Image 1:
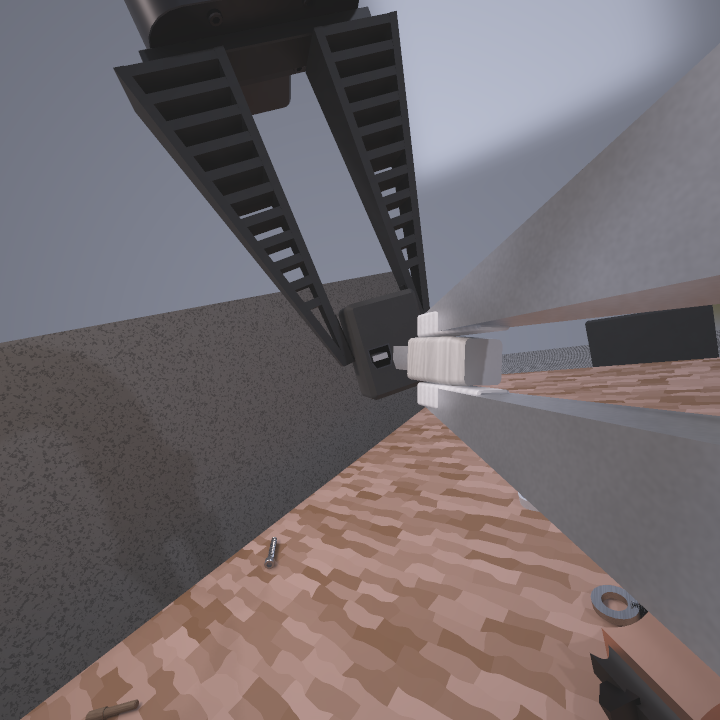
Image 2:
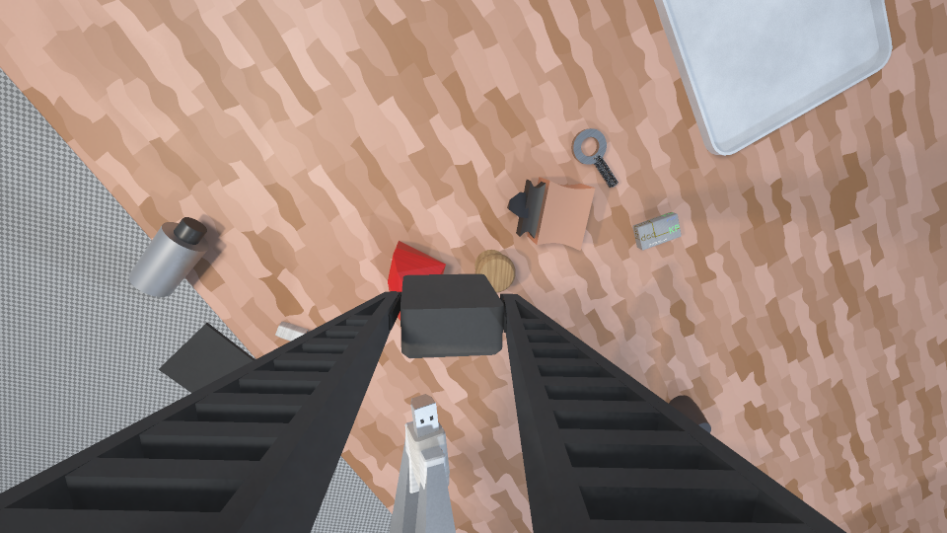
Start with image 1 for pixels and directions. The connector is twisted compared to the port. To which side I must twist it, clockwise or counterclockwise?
Counterclockwise

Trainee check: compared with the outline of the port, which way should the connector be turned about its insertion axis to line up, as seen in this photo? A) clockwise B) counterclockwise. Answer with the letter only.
B

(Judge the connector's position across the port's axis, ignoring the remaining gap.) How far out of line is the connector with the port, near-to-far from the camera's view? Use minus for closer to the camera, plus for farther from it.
-1.7 mm

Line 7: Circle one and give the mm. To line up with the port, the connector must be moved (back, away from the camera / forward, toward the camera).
Back, away from the camera, 1.7 mm

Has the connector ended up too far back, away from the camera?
No

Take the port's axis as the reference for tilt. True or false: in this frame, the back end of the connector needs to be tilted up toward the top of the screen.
True

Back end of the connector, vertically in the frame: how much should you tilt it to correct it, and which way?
2°, up

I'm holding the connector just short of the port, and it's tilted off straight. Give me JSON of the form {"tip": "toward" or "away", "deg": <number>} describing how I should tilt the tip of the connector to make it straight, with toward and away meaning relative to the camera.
{"tip": "away", "deg": 6}
